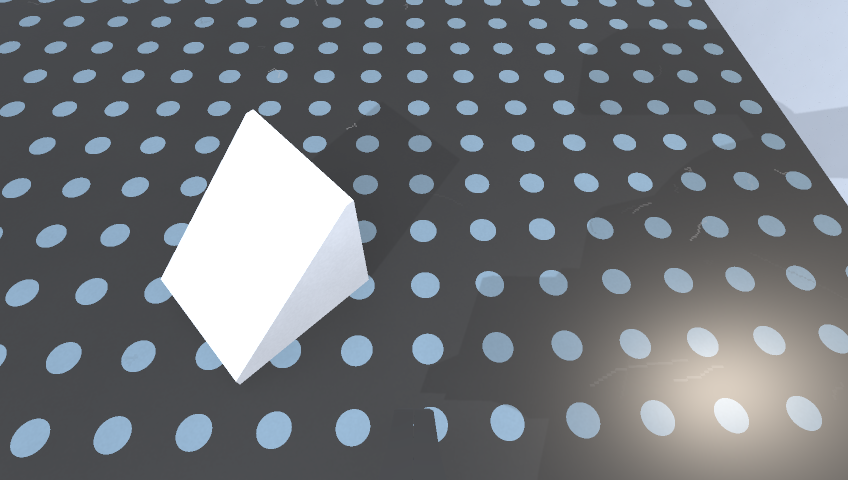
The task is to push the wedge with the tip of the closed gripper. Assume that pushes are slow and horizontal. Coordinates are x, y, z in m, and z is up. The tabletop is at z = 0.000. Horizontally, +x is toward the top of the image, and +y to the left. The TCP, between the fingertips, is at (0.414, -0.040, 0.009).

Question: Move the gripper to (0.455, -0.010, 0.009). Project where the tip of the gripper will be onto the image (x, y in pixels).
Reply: (306, 257)

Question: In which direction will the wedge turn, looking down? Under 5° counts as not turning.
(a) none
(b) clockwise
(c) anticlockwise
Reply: c
